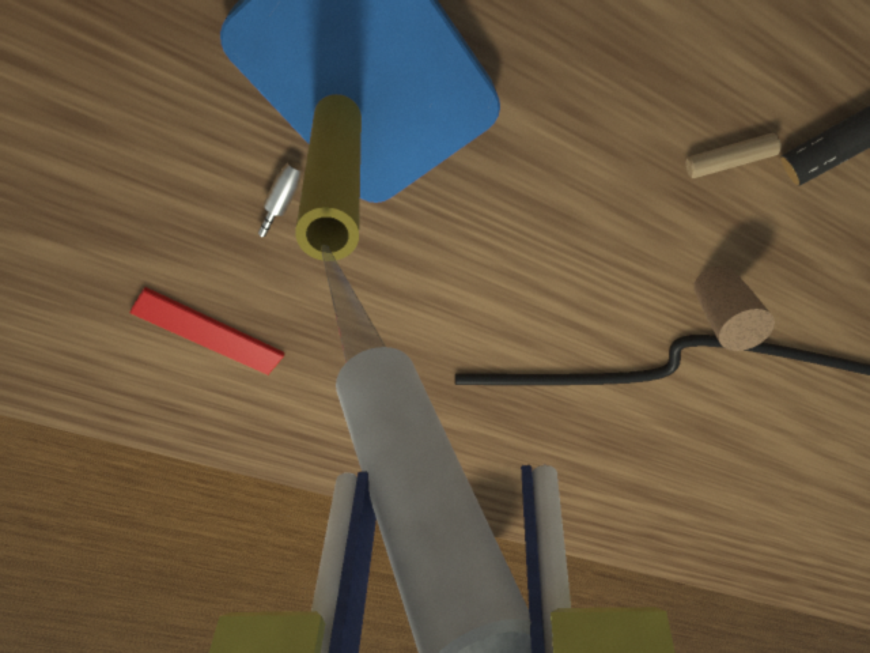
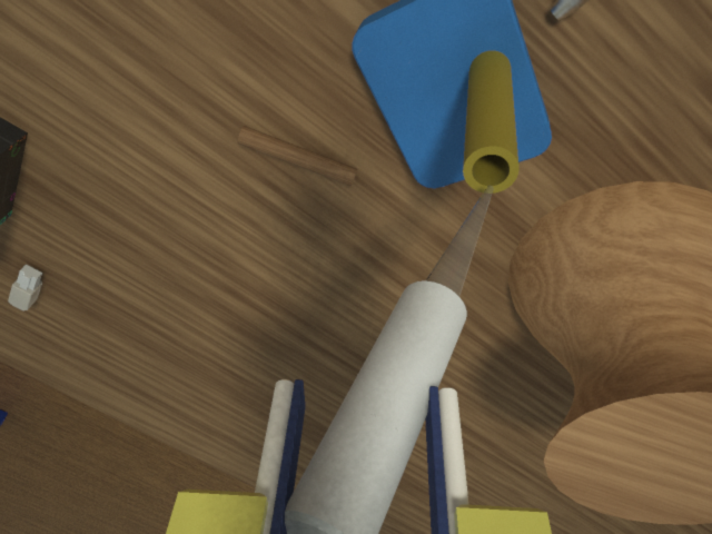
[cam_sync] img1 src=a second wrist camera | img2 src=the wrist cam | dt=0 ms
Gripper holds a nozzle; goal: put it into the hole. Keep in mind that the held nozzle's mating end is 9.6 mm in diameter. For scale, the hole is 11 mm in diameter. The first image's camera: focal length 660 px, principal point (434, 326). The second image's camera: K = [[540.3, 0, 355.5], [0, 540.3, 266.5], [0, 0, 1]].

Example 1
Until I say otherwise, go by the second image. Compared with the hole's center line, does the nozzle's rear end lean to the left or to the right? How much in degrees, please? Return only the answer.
14.3° left
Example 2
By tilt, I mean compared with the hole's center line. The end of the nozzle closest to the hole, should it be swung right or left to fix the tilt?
It should be swung left.
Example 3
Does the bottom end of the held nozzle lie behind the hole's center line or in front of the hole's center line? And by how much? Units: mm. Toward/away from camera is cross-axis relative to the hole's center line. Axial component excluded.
1.2 mm behind
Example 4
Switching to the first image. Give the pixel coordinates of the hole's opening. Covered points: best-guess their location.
(327, 235)
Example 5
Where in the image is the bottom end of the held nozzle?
(324, 247)
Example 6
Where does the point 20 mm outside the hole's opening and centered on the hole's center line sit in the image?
(323, 281)
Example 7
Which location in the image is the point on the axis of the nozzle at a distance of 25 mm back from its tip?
(346, 303)
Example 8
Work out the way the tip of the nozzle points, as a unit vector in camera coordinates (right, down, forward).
[-0.32, -0.58, 0.75]
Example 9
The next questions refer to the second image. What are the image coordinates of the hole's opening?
(490, 170)
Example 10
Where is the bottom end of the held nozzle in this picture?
(490, 188)
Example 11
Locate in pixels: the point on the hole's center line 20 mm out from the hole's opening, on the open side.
(491, 209)
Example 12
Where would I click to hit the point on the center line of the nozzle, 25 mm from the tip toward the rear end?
(466, 238)
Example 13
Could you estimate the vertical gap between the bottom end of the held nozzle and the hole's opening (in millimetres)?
7.7
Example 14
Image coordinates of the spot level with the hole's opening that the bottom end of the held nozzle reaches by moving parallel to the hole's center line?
(490, 174)
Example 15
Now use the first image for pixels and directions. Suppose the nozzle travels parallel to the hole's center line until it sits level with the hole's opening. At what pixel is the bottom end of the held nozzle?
(326, 231)
